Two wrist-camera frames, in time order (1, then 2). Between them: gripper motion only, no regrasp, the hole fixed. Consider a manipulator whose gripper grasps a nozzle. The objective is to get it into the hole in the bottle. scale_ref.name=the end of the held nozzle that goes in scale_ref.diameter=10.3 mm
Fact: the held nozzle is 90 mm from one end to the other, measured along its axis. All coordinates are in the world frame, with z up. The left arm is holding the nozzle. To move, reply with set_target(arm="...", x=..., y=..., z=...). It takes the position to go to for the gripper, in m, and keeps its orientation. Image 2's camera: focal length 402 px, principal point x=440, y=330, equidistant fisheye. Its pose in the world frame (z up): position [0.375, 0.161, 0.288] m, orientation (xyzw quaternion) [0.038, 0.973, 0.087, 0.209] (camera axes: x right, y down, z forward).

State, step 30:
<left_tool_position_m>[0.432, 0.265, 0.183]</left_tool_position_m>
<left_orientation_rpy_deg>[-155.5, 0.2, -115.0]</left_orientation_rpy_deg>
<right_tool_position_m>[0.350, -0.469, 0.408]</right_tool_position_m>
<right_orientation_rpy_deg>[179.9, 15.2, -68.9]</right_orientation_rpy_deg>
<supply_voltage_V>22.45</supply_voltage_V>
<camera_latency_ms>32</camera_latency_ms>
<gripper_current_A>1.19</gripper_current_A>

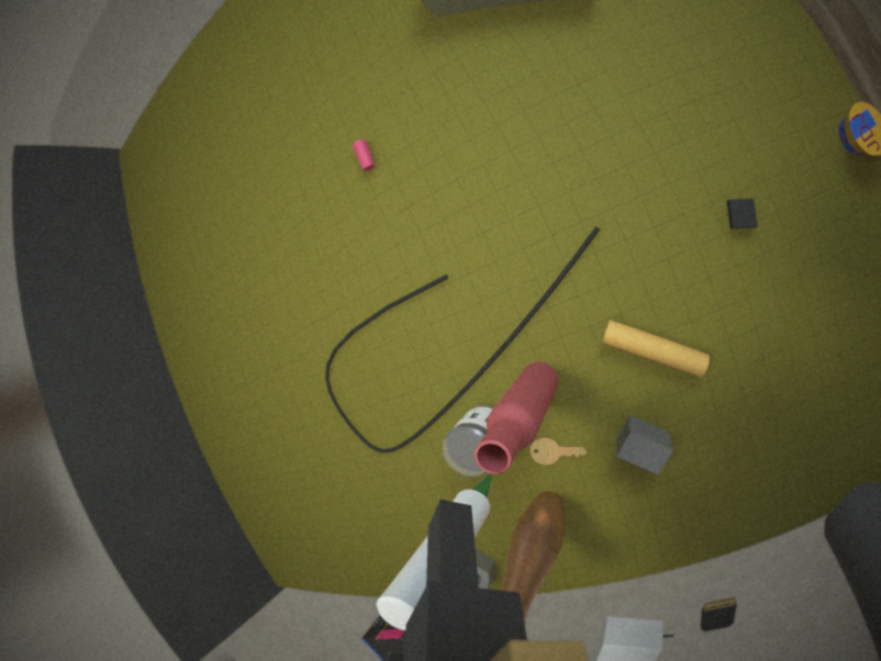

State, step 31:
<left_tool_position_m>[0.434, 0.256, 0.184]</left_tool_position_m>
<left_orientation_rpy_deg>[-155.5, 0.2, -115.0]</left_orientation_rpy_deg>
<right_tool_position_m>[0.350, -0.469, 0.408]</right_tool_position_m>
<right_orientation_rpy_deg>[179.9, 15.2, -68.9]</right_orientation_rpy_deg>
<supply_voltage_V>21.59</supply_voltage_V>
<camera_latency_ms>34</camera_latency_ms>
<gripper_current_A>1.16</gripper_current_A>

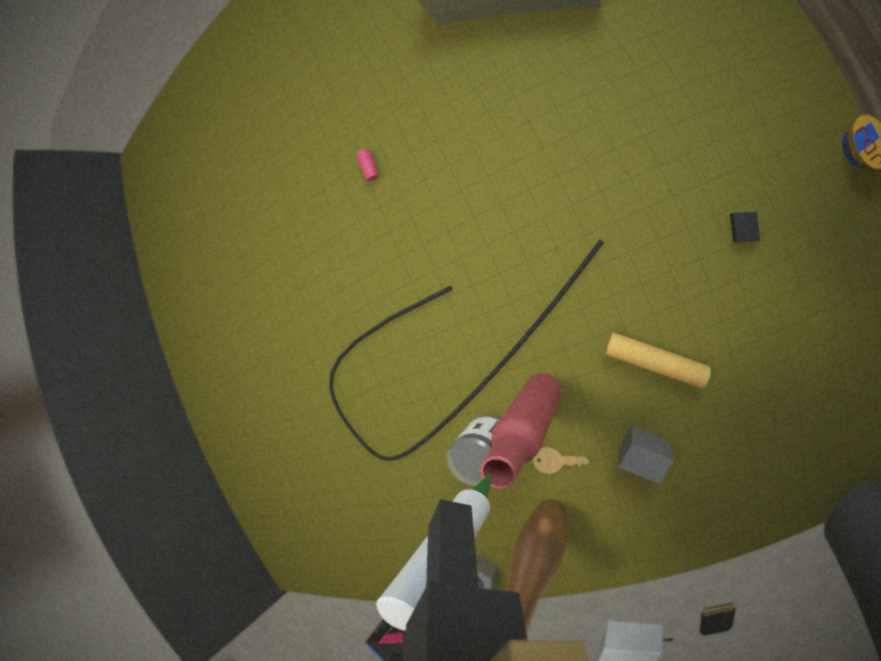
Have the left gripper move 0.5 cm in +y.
set_target(arm="left", x=0.434, y=0.261, z=0.184)

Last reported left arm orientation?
[-155.5, 0.2, -115.0]
